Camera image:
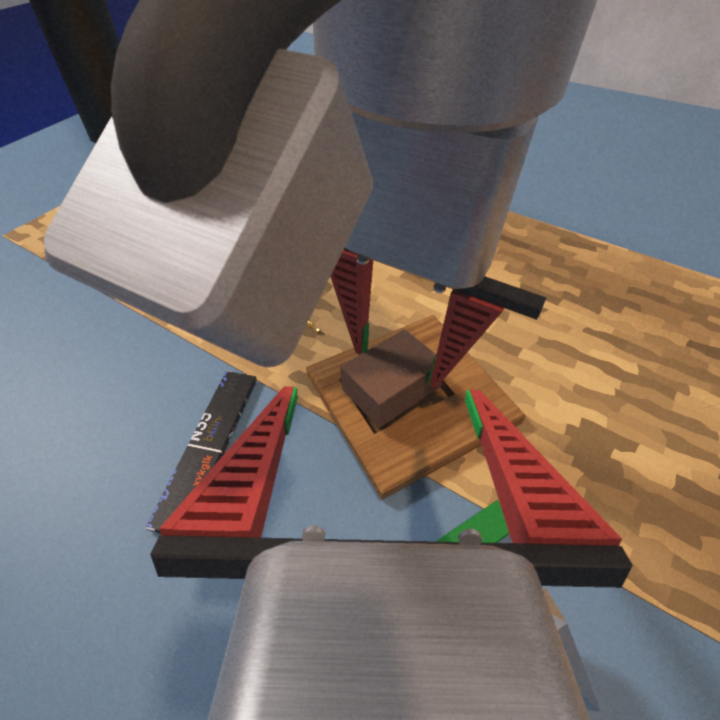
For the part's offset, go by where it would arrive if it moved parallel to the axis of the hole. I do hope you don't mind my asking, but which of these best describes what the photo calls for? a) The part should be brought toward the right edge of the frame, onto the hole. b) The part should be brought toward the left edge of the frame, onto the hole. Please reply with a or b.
a

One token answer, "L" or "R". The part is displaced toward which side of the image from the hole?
L

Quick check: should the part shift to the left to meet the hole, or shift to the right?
It should shift to the right.

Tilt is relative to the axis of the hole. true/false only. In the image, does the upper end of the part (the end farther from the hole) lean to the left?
true

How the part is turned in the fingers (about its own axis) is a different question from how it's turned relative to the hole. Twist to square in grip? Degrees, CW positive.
-23.3°

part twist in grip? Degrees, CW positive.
+23.3°

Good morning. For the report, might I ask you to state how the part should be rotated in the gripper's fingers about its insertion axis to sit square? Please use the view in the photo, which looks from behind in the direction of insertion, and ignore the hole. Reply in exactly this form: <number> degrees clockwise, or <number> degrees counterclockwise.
23.3 degrees counterclockwise

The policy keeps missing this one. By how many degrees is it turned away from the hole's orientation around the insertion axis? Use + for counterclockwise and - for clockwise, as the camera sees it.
8.6°

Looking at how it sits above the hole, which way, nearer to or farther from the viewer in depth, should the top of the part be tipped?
Toward the viewer

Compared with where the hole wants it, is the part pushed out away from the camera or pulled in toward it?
Pulled in

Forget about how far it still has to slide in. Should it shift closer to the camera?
No
